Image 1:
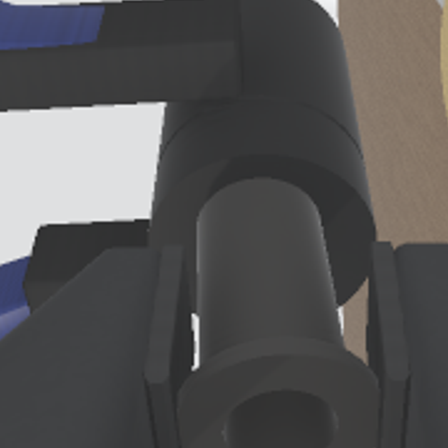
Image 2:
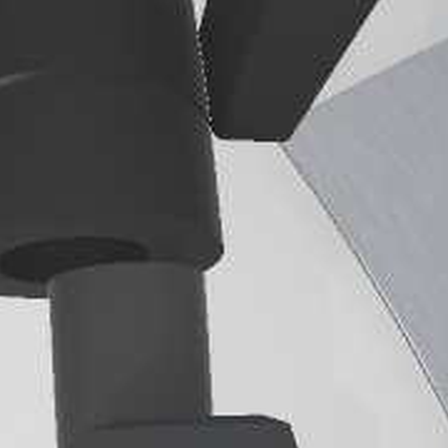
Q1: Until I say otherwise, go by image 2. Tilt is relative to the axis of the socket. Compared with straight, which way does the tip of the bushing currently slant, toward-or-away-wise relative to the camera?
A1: Toward the camera

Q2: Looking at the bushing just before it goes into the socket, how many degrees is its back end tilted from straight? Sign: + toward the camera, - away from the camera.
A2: -3°

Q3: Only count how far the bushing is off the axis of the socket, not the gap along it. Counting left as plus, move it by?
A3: 4.5 mm

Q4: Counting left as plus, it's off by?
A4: -4.5 mm
